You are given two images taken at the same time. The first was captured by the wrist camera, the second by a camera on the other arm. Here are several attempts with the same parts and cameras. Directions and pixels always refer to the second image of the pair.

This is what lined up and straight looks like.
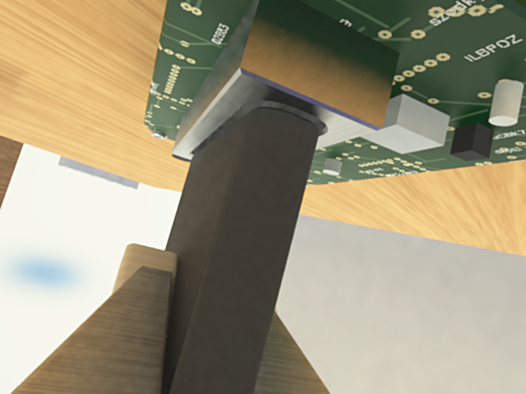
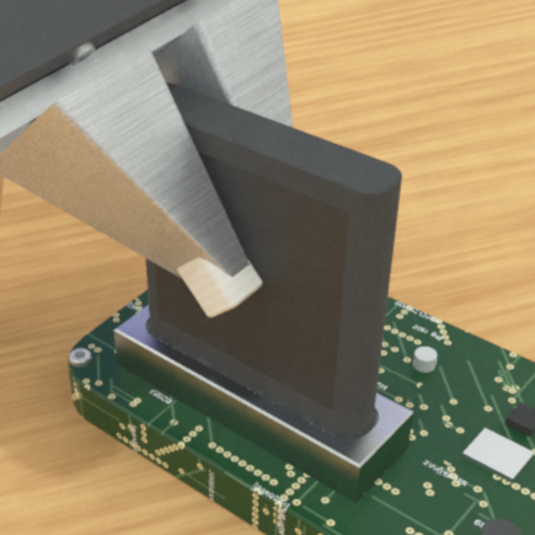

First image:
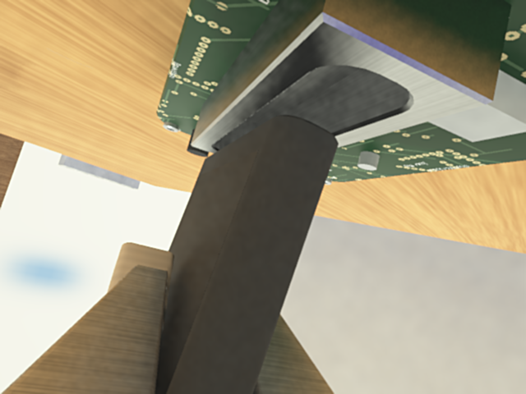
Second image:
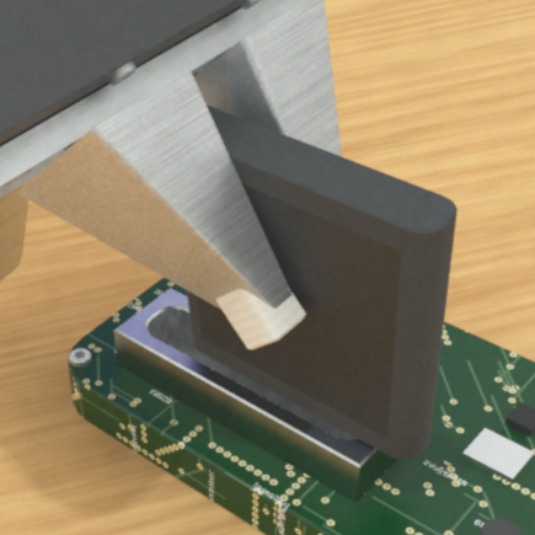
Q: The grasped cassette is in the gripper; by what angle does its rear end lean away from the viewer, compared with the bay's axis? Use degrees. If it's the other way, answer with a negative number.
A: -5

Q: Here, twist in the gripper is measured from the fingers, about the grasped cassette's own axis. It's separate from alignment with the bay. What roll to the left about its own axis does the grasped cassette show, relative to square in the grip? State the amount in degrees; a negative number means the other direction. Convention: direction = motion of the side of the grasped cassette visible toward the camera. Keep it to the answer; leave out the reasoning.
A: 0

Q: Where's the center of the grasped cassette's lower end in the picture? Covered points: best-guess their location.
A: (304, 387)

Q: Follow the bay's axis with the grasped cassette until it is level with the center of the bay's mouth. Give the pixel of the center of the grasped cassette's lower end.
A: (303, 392)

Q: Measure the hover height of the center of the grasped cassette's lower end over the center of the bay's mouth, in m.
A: 0.001 m

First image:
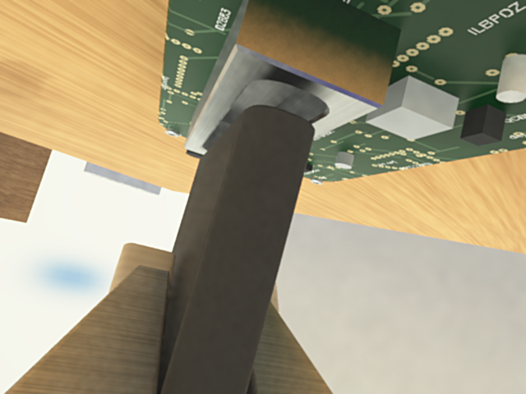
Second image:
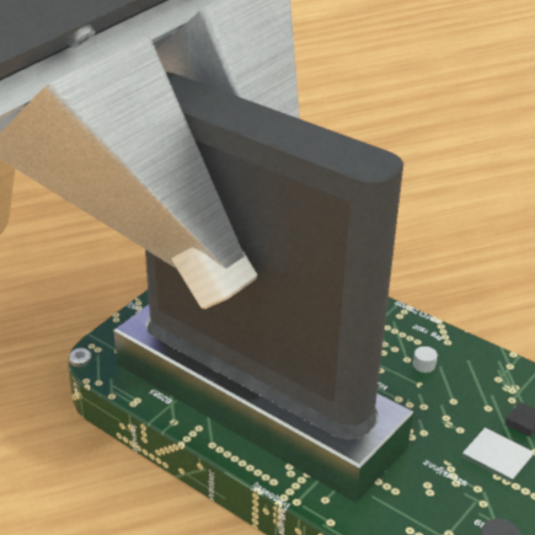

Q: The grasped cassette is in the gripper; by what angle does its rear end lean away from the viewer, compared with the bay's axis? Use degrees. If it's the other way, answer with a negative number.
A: 0

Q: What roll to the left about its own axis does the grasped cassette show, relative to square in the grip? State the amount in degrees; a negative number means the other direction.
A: -3

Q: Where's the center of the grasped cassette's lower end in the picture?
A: (256, 359)

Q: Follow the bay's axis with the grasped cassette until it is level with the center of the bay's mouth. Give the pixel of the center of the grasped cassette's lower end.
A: (255, 368)

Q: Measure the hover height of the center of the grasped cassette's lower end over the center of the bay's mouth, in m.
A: 0.003 m

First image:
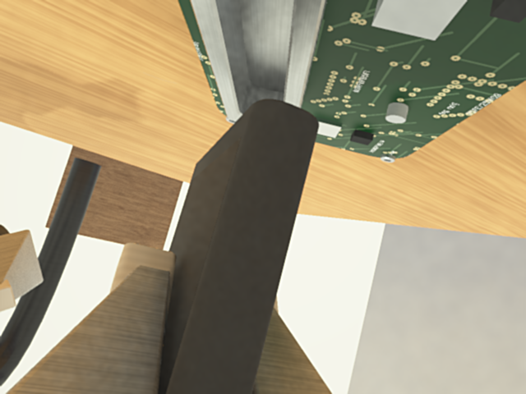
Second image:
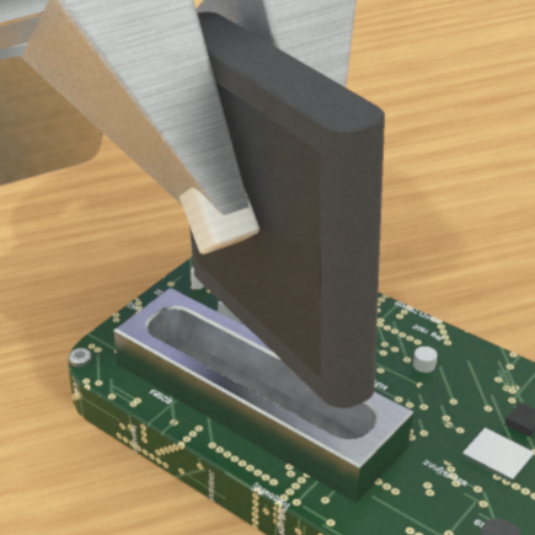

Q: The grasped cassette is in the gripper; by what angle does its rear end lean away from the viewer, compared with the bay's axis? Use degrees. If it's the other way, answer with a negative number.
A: 2

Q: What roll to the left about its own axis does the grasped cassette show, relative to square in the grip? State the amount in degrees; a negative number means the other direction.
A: -1

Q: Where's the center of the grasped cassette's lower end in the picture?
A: (276, 327)

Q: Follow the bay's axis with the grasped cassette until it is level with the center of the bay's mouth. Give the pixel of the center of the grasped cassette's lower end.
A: (274, 377)

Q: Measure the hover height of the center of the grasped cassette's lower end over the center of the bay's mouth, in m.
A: 0.013 m

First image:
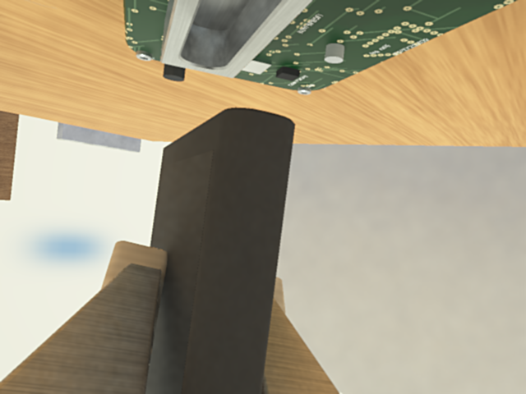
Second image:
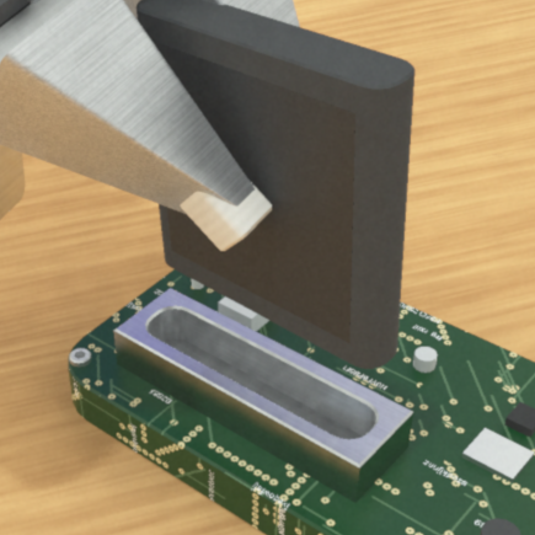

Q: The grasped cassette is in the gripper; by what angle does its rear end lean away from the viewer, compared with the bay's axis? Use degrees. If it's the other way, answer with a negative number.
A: 0

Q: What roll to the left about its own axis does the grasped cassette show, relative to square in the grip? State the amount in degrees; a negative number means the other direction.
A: 4

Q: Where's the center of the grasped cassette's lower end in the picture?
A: (273, 301)

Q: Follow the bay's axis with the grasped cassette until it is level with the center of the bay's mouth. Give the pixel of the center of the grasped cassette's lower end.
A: (270, 376)

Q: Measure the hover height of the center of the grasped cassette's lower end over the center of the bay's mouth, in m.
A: 0.020 m

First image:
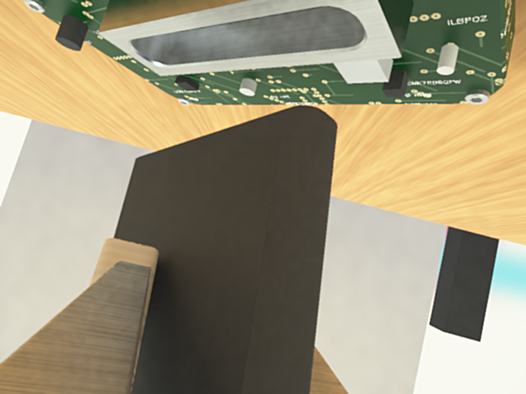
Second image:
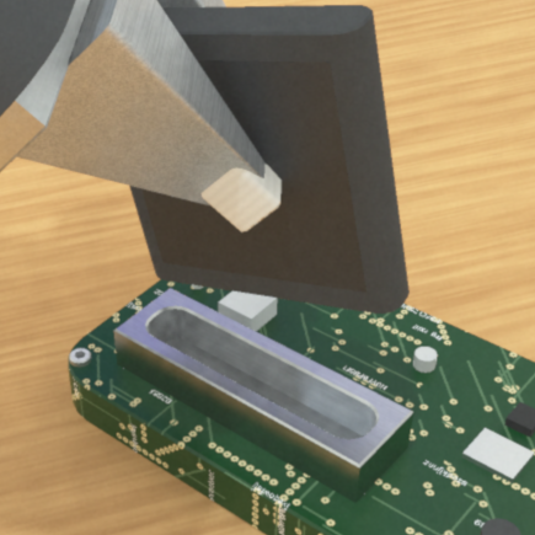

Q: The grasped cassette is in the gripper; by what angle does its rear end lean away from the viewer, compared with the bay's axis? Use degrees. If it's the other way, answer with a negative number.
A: 2

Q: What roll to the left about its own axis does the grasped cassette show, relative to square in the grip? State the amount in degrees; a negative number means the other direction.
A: 25

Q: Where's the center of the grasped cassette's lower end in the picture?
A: (274, 282)

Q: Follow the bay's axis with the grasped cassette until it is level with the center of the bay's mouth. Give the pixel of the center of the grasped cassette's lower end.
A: (272, 354)

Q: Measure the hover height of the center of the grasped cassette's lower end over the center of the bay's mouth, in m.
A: 0.019 m
